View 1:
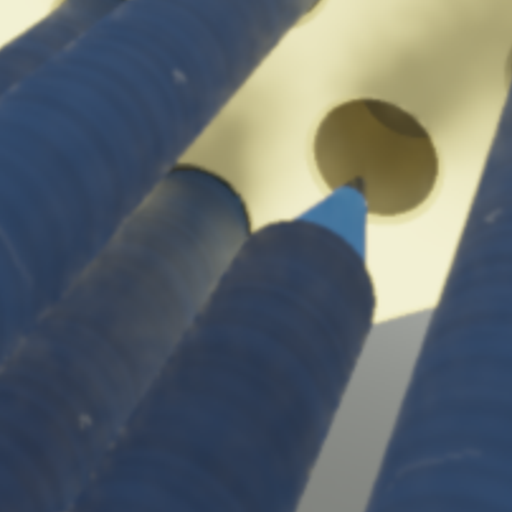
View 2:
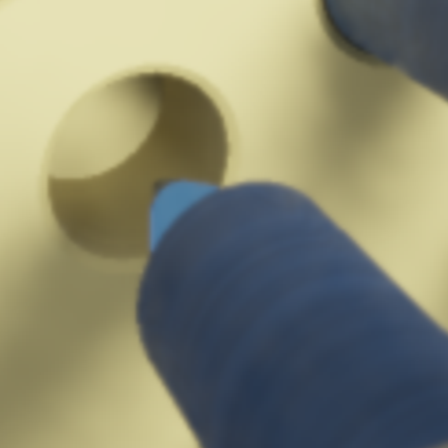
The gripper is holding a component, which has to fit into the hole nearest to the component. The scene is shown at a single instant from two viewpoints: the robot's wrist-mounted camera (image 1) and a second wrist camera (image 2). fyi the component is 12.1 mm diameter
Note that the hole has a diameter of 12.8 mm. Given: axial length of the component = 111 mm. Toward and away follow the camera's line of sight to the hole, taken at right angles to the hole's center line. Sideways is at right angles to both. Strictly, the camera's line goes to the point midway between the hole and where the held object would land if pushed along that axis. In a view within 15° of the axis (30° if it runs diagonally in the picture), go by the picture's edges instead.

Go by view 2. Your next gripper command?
It's lined up and straight, so slide it straight in.
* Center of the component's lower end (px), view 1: (360, 182)
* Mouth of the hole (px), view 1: (373, 160)
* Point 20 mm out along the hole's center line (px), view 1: (327, 245)
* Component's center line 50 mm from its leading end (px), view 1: (201, 482)
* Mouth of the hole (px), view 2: (142, 167)
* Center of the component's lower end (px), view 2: (161, 187)
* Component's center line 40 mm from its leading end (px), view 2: (328, 399)
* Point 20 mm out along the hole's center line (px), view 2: (208, 249)
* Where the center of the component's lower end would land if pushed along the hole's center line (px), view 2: (144, 166)
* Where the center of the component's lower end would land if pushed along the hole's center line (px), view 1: (371, 160)
